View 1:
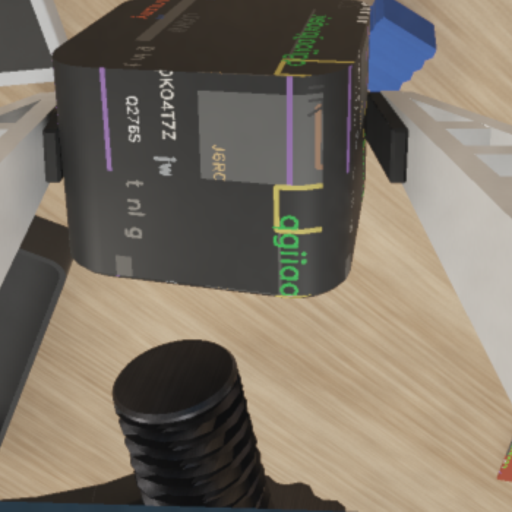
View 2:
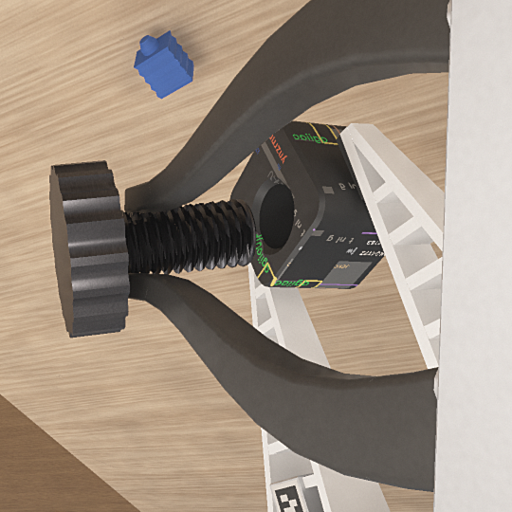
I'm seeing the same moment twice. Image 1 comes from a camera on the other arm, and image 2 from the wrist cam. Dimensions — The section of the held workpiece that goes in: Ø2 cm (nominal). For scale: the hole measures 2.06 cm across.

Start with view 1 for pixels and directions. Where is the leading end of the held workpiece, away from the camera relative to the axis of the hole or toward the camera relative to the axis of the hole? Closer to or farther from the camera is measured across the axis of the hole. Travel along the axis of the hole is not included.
Toward

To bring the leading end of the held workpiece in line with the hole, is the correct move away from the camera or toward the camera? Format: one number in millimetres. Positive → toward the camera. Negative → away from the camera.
-11.5

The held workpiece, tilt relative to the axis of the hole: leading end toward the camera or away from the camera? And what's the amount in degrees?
Away, 4°

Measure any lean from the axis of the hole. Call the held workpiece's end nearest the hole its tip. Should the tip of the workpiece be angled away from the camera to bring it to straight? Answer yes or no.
no

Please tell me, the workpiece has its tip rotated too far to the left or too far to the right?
Too far to the left.

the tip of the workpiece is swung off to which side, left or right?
left
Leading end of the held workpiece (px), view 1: (173, 374)
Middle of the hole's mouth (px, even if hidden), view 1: (229, 231)
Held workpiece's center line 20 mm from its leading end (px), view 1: (202, 485)
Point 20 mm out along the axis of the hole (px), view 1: (232, 340)
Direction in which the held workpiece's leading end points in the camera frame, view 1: [-0.23, -0.94, -0.24]
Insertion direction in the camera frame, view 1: [-0.05, -0.95, -0.31]
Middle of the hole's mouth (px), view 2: (271, 216)
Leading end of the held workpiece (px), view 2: (243, 232)
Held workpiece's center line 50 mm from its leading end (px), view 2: (71, 250)
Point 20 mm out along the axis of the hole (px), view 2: (213, 212)
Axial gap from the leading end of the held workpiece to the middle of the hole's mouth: 17.3 mm
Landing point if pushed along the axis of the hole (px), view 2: (295, 235)
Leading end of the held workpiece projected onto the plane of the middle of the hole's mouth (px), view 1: (167, 272)
